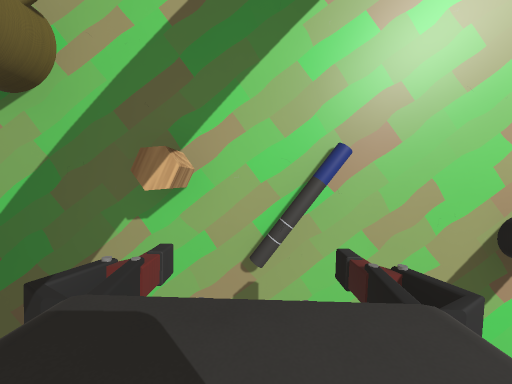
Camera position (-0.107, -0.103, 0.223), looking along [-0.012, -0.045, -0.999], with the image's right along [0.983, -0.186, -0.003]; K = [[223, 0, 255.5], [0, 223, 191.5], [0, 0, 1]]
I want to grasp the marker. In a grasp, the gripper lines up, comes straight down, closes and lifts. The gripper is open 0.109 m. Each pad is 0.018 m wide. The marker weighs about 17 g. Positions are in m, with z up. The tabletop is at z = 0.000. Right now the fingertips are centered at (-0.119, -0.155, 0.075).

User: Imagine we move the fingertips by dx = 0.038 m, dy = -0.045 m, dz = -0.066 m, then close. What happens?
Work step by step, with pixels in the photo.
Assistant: Open fingertips: (246, 272) and (357, 275)
Their height above the table: 0.009 m
Way in: clear.
The fingers overlap it by 0.006 m from their tips.
They only catch its edge, so the first finger pushes it aside.
Answer: A finger catches its edge, and pushes it aside.

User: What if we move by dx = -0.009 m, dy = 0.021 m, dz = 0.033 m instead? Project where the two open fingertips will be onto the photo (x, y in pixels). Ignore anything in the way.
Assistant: (125, 245) and (334, 251)

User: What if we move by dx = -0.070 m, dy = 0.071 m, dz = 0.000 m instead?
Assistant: (49, 174) and (213, 179)

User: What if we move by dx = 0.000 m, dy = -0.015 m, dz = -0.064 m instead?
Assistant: (201, 251) and (314, 254)

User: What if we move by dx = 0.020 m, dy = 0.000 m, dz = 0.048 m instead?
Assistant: (178, 286) and (416, 293)

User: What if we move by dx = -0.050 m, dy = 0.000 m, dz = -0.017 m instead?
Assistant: (117, 263) and (261, 267)

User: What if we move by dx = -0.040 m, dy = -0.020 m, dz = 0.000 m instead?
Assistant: (121, 298) and (282, 302)

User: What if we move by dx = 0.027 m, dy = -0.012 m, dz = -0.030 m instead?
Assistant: (223, 254) and (358, 258)
